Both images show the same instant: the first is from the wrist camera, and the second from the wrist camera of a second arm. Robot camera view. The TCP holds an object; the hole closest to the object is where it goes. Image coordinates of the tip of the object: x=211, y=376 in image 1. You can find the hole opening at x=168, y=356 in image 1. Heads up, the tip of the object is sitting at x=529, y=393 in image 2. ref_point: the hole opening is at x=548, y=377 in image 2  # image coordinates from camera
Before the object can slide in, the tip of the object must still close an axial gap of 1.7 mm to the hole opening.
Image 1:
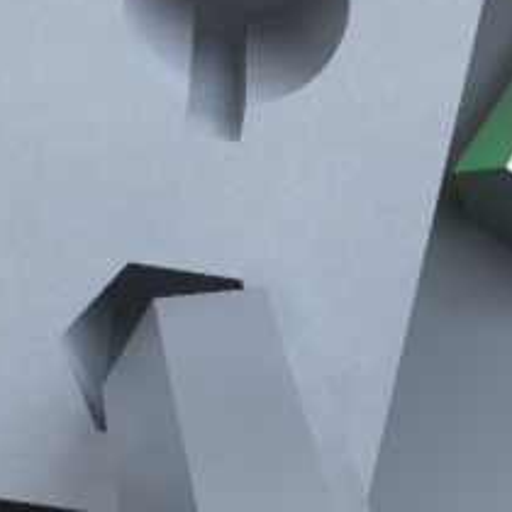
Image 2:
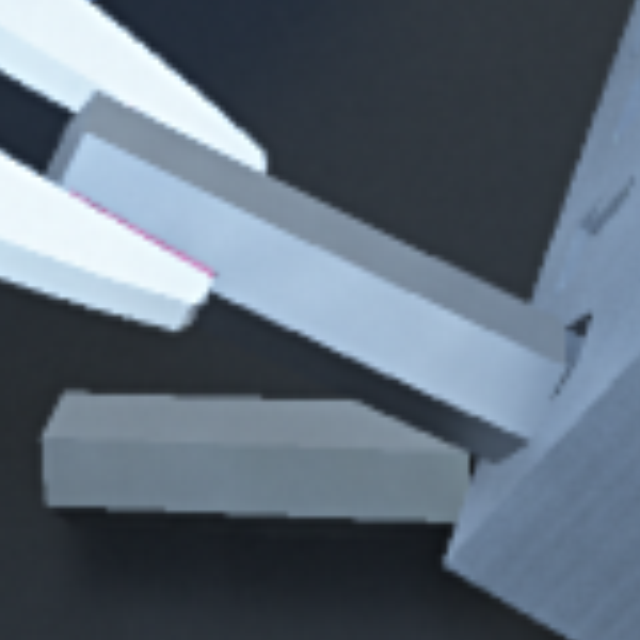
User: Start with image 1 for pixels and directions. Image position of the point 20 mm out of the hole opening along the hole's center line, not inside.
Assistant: x=159, y=487
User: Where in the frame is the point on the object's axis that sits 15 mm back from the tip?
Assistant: x=236, y=478
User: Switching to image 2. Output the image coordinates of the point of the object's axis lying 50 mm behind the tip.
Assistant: x=169, y=220
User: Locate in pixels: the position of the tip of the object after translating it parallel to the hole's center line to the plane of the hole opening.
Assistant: x=540, y=400
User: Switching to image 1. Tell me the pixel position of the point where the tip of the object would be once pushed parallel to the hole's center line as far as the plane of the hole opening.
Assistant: x=212, y=366
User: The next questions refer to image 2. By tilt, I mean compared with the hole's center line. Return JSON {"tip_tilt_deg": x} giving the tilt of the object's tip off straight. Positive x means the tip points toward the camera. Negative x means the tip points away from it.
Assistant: {"tip_tilt_deg": -7}
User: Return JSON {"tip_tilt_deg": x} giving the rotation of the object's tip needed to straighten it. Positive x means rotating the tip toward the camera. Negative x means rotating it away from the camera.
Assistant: {"tip_tilt_deg": 7}
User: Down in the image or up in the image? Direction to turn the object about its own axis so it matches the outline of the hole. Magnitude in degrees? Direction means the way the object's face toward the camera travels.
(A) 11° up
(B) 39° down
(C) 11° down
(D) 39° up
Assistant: C
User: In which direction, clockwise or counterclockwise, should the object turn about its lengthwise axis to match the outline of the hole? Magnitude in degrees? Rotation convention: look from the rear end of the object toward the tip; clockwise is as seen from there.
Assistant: Clockwise, 11°
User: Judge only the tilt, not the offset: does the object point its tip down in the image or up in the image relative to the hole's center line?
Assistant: Up
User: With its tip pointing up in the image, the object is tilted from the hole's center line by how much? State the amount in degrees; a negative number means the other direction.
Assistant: 6
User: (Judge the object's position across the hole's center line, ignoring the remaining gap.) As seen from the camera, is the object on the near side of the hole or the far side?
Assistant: near
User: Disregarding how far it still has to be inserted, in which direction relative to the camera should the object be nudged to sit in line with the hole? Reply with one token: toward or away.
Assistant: away
